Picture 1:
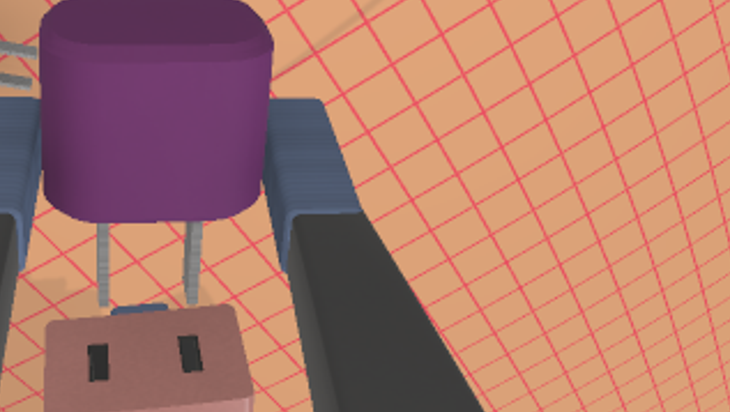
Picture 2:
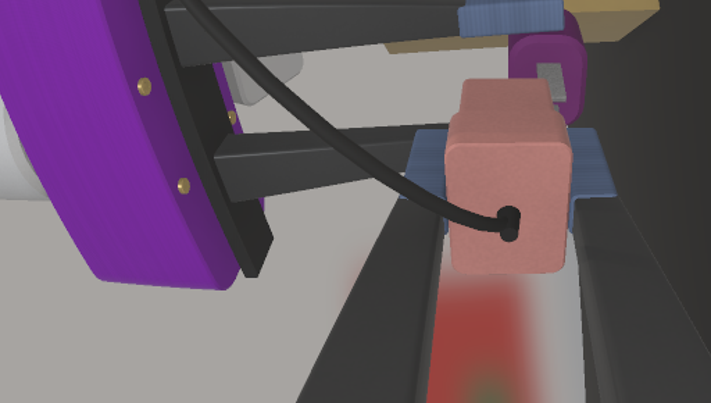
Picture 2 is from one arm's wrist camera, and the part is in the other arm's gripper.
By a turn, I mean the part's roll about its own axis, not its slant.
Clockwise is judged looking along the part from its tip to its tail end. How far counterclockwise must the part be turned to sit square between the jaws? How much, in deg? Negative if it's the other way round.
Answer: 4
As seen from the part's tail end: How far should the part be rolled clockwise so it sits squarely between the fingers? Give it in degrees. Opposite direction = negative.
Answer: 4
